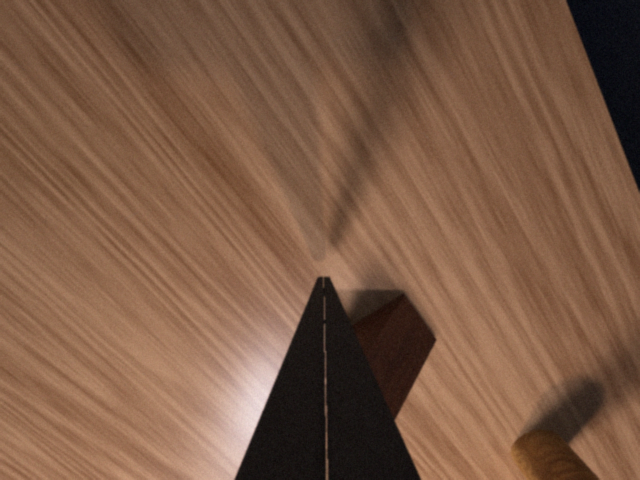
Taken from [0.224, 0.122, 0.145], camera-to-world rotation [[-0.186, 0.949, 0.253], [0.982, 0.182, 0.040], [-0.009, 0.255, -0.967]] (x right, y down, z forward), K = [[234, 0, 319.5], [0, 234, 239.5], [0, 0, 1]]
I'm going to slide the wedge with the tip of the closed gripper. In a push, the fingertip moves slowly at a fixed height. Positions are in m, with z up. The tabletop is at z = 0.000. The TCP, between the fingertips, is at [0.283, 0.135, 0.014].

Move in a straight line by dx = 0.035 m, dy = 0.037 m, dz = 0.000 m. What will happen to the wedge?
It slides along with almost no turn.
